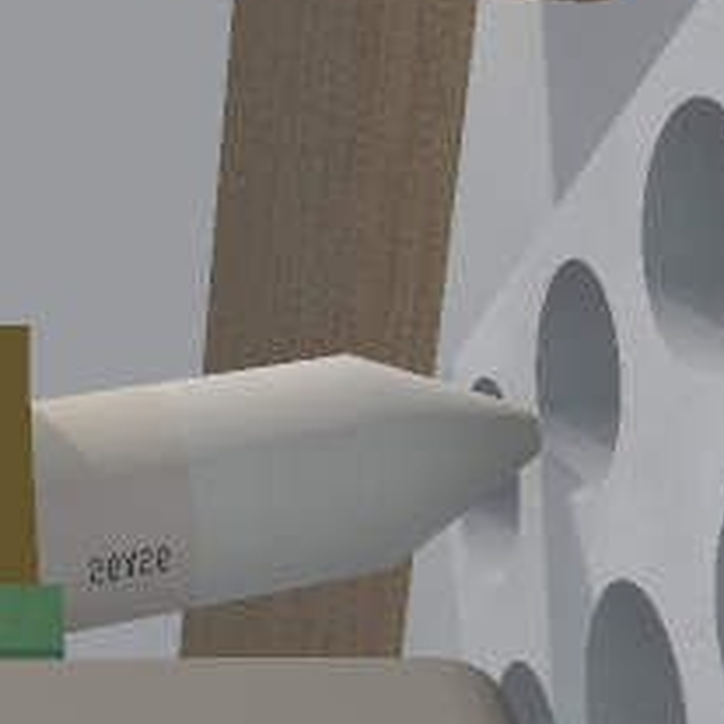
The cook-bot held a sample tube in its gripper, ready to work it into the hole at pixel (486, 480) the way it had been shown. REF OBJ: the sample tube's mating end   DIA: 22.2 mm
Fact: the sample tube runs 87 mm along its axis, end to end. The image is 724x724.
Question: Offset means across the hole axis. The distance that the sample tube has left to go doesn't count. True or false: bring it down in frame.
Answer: True
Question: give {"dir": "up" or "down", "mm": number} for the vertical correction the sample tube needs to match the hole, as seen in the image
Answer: {"dir": "down", "mm": 5.6}
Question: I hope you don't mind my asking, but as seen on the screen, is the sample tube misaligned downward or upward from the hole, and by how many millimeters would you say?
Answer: Upward, 5.6 mm
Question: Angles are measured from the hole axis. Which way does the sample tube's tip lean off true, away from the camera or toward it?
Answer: Away
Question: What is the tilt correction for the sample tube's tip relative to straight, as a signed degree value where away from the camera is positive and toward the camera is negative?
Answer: -11.6°
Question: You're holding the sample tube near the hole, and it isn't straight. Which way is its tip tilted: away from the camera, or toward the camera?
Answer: away
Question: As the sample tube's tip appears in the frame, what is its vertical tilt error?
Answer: Tip tilted up
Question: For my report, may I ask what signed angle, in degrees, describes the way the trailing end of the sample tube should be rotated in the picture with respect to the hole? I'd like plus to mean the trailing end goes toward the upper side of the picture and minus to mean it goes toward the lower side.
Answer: +10.3°
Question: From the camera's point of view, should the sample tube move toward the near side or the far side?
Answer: Toward the far side.
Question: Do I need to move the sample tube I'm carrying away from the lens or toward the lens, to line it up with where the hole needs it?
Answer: I need to move it away from the lens.
